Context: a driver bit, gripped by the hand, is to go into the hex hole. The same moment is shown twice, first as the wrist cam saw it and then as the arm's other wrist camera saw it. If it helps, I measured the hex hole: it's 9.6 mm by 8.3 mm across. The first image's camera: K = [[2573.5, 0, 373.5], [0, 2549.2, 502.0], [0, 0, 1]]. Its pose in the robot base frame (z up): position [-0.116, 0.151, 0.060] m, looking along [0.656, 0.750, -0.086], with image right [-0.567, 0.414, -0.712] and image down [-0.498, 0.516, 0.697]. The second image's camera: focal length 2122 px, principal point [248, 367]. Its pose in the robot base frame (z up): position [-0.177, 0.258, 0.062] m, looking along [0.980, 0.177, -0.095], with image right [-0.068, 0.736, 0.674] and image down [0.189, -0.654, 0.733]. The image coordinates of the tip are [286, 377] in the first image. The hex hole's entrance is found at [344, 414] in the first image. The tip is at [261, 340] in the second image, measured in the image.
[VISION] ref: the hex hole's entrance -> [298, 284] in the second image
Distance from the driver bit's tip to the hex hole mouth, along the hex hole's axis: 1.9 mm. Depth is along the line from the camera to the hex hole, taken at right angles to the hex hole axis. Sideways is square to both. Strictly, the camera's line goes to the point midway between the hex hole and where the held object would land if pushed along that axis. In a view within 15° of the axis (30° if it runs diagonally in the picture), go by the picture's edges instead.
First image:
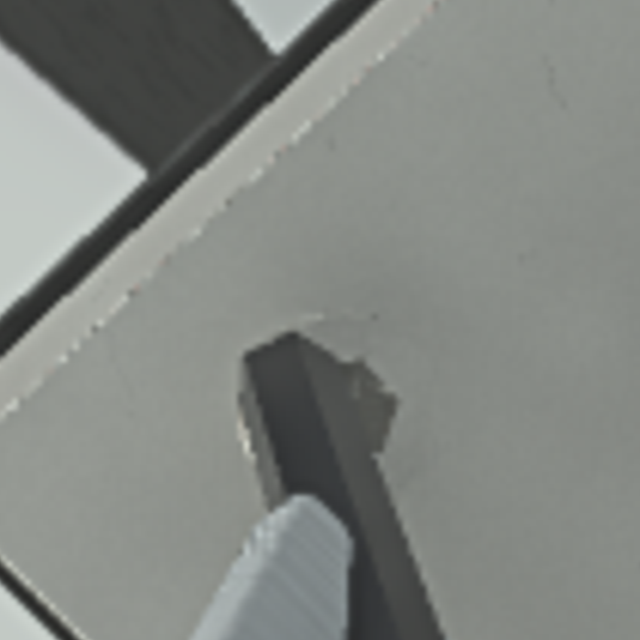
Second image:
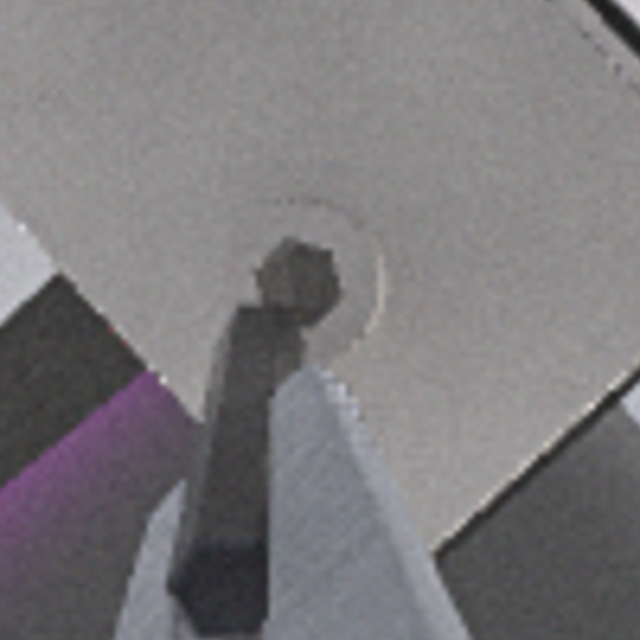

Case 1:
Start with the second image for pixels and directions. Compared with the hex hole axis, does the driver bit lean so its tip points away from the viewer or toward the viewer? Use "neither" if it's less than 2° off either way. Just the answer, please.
Away
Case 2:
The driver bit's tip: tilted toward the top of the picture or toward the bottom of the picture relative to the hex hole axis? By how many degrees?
12° up
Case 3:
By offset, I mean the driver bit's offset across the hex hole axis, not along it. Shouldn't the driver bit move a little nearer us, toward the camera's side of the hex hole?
Yes
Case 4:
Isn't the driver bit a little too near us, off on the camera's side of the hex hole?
No
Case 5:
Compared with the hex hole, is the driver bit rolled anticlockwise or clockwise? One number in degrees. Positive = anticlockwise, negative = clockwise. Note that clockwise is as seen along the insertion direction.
+15
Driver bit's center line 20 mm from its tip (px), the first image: [321, 482]
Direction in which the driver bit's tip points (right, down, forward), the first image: [-0.16, -0.43, 0.89]
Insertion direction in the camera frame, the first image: [-0.29, -0.18, 0.94]
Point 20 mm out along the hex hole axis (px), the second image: [234, 311]
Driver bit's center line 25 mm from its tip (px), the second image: [251, 416]
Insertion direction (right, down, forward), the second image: [0.31, -0.16, 0.94]
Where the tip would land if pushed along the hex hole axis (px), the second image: [267, 337]
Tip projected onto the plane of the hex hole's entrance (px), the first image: [280, 374]
